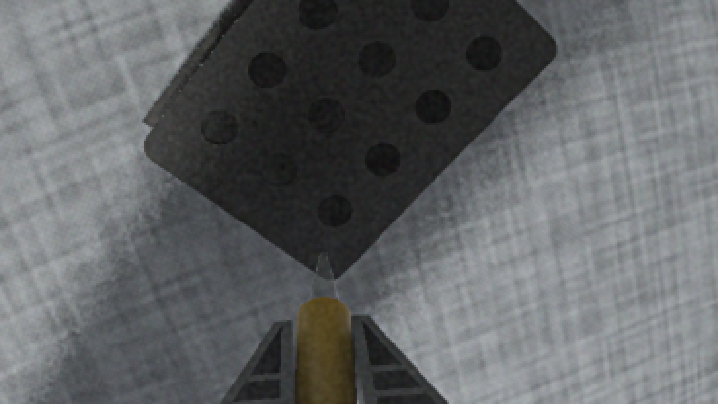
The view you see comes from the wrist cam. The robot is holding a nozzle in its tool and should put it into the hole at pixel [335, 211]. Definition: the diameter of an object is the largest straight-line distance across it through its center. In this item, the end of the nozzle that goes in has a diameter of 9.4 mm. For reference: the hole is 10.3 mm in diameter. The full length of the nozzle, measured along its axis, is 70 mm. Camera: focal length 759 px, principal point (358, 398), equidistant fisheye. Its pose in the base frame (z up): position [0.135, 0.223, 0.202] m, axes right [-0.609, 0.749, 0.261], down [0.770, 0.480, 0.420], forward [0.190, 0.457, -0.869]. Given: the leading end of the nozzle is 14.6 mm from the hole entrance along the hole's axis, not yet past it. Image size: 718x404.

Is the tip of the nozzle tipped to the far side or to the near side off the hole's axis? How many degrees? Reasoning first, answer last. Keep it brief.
Tip at (323, 253)
50 mm back along its center line: (325, 375)
If it were straight, that would be at (334, 354)
The difference has a component of 19.9 px to the far side
At about 3.61 px/mm, that's 19.9 / 3.61 = 5.5 mm
Its rear end leans asin(5.5 / 50) = 6° that way, so its tip points to the near side
Final answer: 6 deg to the near side
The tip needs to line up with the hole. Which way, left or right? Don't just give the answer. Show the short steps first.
Tip at (323, 253), hole at (335, 211)
Gap along the axis ≈ 14.6 mm
Pushed straight in, it lands at (321, 231)
Its miss has a component of 16.6 px left
Scale that way ≈ 3.41 px/mm
Offset = 16.6 / 3.41 = 4.9 mm
Final answer: Right
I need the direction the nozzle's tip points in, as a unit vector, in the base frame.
[-0.38, -0.04, -0.93]
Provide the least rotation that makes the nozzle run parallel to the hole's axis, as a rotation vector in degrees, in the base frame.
[2, -7, -1]
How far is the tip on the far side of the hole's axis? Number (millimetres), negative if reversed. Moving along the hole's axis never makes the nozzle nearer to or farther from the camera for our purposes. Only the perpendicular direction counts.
5.8
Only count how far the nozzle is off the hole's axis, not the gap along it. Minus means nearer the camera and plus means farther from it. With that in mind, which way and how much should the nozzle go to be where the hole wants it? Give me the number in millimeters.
-5.8 mm
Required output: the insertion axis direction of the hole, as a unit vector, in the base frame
[-0.27, 0.00, -0.96]
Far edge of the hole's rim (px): (337, 227)
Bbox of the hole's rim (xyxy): [317, 195, 352, 227]
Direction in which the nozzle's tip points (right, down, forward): [-0.04, -0.70, 0.71]
